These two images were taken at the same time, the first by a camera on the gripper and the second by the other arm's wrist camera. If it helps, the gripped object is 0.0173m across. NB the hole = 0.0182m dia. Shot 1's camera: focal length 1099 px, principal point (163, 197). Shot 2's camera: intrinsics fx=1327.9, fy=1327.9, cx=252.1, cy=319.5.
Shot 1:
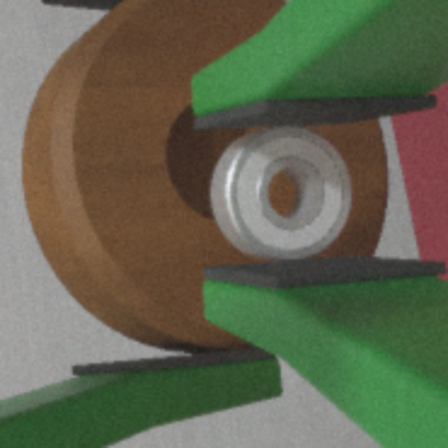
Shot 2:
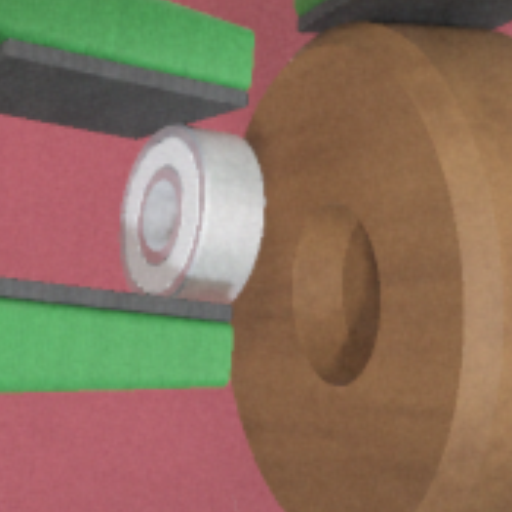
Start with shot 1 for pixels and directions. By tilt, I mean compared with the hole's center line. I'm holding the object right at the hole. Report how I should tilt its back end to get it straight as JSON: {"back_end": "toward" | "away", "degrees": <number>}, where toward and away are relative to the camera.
{"back_end": "away", "degrees": 9.0}

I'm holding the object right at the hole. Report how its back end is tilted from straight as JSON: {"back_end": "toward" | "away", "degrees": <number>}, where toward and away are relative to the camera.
{"back_end": "toward", "degrees": 9.0}

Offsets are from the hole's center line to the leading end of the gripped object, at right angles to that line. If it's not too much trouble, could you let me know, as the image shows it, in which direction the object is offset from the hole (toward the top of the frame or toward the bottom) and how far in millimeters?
Toward the bottom of the frame, 7 mm

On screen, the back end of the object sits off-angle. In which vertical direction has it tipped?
Down
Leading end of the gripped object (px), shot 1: (272, 194)
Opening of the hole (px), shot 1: (223, 159)
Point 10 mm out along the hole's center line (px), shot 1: (257, 144)
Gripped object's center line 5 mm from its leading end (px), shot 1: (288, 193)
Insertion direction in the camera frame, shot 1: [-0.41, 0.17, 0.90]
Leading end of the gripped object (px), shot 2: (214, 224)
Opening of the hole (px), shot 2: (333, 294)
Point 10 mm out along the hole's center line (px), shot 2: (242, 298)
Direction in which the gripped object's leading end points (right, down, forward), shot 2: [0.85, 0.10, 0.53]
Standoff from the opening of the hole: 12 mm
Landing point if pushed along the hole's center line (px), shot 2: (330, 222)
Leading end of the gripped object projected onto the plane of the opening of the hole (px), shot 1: (229, 208)

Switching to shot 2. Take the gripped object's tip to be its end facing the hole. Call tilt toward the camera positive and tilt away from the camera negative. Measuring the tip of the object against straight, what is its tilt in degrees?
-6.6°

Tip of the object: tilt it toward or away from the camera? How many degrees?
Toward, 6.6°

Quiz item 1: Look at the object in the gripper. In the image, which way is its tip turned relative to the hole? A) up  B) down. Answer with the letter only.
B

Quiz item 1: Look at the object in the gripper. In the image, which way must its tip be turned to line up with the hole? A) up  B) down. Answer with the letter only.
A
